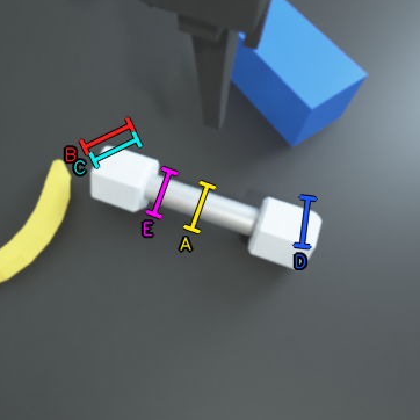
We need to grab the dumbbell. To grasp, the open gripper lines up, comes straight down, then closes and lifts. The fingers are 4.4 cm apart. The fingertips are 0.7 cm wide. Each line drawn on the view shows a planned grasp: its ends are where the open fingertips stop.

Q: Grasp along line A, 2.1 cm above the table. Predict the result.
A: It's held firmly, and lifts cleanly.
